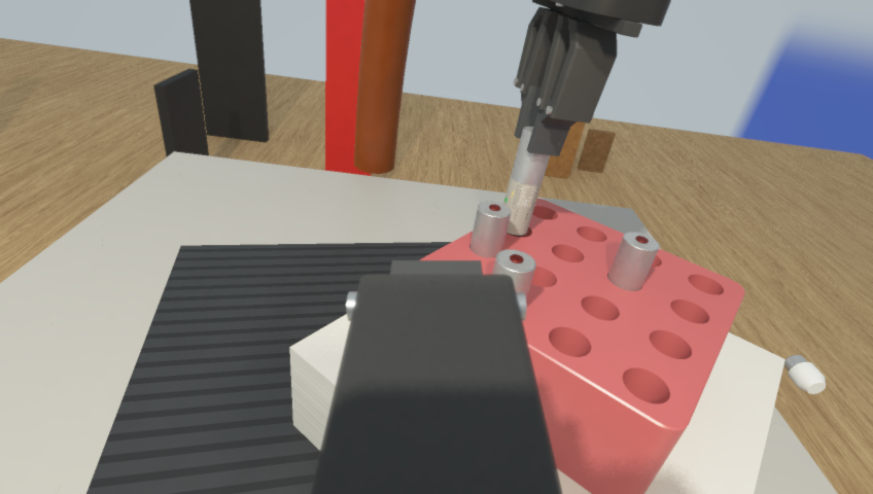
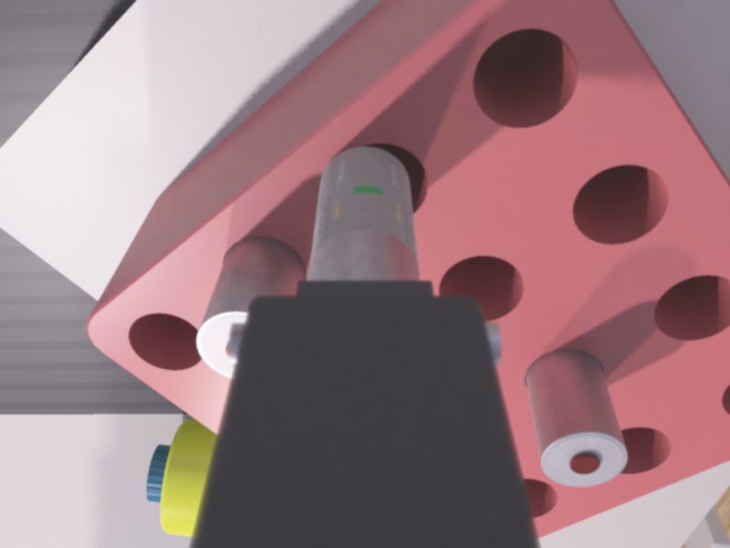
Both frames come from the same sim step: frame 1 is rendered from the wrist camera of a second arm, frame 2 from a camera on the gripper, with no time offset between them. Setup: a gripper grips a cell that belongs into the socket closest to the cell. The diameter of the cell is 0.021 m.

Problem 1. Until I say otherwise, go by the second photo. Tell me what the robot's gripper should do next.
Swing the cell's tail end 3 deg left and 3 deg away from the camera, pivoting on its tip. Move the cell 3.8 mm right and 0.5 mm towards the camera. Then slide it straight in.
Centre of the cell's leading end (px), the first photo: x=512, y=228
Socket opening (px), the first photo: x=517, y=229
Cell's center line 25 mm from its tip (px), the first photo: x=521, y=195
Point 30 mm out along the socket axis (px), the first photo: x=526, y=190
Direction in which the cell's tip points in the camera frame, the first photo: [-0.17, 0.86, 0.48]
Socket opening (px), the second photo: x=381, y=185
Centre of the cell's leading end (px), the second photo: x=365, y=187
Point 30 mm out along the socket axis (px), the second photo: x=376, y=259
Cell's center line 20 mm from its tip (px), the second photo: x=364, y=230
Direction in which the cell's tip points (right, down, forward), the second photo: [0.00, -0.56, 0.83]
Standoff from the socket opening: 0.8 mm
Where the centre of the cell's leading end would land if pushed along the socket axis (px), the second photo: x=365, y=185
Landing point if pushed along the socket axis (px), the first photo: x=512, y=229

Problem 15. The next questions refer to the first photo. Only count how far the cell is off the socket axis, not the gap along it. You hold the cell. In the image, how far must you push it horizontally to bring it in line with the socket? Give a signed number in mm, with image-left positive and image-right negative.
-3.4 mm

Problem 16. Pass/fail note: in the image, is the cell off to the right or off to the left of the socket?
Off to the left
